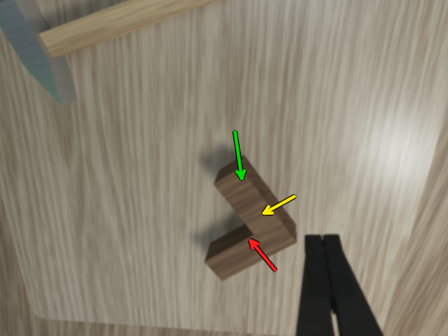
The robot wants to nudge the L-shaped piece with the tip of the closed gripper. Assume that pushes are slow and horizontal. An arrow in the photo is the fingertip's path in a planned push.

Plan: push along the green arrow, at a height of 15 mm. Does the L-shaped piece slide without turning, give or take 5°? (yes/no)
yes
